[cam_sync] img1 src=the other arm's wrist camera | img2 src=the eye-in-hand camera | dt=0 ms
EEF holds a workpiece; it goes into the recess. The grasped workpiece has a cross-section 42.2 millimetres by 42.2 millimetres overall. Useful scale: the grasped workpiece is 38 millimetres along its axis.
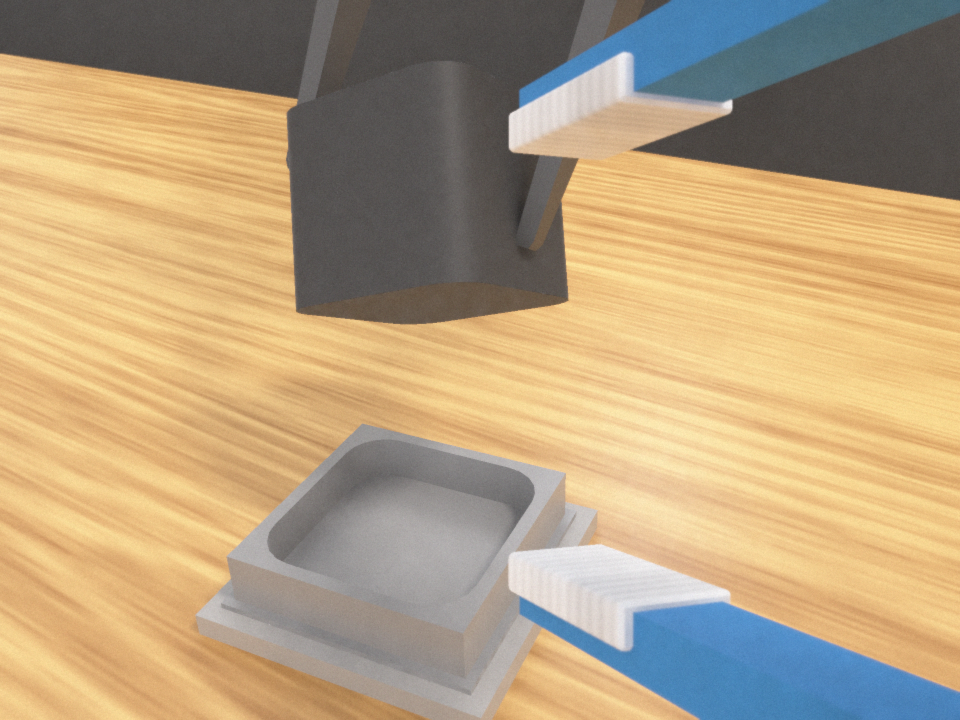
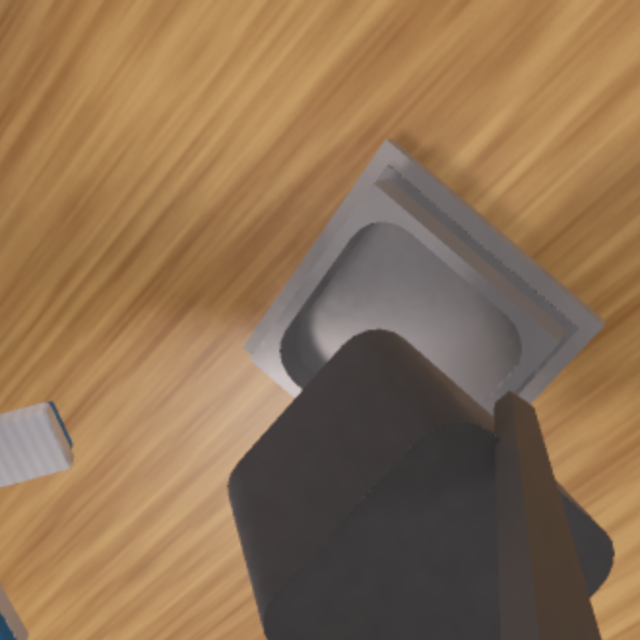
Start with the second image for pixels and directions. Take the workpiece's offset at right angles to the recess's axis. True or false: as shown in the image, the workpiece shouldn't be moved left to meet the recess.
False
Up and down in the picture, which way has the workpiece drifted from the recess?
Down
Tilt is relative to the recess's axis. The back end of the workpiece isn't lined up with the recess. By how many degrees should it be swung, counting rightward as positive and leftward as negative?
-34°
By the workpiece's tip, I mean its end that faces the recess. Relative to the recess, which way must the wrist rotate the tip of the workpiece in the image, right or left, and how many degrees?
Right, 34 degrees
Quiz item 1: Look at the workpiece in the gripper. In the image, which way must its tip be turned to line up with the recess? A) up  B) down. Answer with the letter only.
B
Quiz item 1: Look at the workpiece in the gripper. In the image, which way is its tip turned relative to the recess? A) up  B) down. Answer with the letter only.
A
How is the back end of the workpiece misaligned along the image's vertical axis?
Tilted down
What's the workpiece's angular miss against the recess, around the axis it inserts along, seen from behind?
7 degrees clockwise
